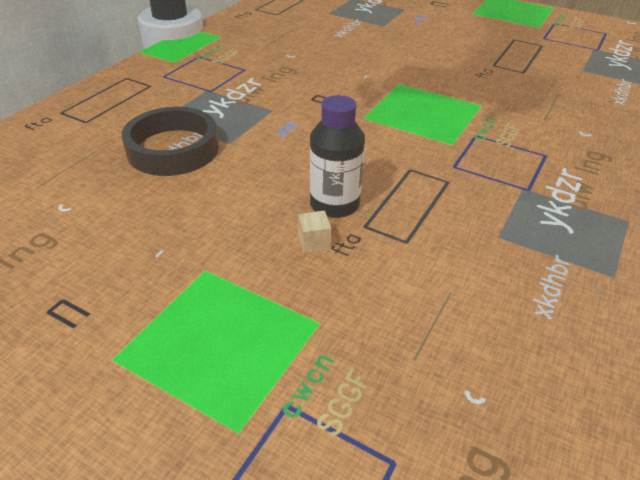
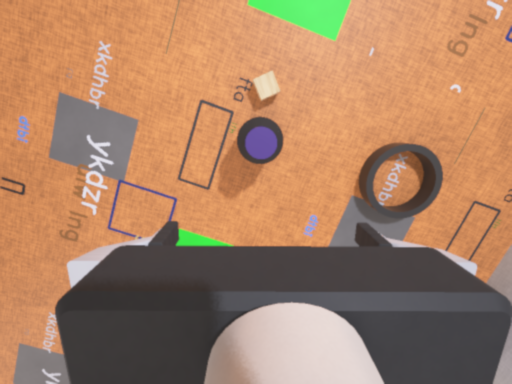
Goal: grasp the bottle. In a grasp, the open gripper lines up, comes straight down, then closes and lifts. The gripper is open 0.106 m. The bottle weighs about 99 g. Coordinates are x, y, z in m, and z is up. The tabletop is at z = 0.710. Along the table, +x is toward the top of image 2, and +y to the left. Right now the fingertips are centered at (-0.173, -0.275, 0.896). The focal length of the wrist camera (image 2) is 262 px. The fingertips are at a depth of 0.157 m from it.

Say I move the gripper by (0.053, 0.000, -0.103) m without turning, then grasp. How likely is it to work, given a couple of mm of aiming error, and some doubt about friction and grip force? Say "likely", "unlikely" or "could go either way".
likely

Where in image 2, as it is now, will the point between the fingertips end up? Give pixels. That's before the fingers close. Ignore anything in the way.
(261, 134)

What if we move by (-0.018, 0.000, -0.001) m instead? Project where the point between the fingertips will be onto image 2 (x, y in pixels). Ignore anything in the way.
(267, 257)

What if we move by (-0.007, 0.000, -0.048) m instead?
(264, 215)

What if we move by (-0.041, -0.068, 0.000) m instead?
(372, 290)

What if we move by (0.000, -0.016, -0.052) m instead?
(283, 205)
